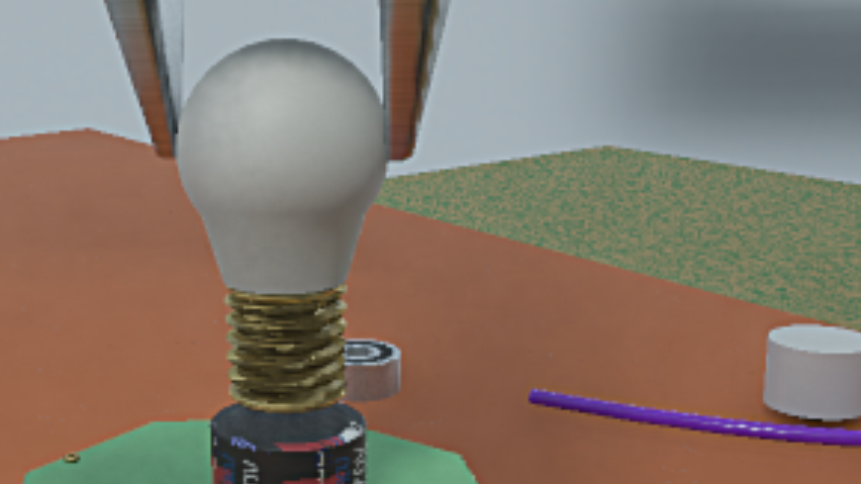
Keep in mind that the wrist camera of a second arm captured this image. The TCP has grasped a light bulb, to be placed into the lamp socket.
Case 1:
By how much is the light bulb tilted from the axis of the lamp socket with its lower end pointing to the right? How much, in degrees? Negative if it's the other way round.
0
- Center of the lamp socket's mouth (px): [287, 420]
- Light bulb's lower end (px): [287, 394]
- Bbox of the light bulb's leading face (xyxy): [232, 376, 341, 413]
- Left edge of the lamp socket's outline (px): [224, 421]
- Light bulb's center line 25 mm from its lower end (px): [284, 282]
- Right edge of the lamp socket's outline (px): [350, 420]
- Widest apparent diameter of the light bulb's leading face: 109 px
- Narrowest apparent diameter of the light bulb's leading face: 37 px
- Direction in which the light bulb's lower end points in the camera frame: [0.05, 0.96, 0.27]
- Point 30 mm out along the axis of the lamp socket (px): [284, 287]
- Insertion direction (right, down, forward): [0.06, 0.96, 0.27]
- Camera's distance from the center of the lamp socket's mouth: 28.8 cm
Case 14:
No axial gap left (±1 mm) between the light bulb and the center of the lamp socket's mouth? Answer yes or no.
No
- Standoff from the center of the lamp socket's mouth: 6.1 mm
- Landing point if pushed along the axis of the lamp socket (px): [287, 420]
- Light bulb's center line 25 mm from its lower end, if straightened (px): [284, 282]
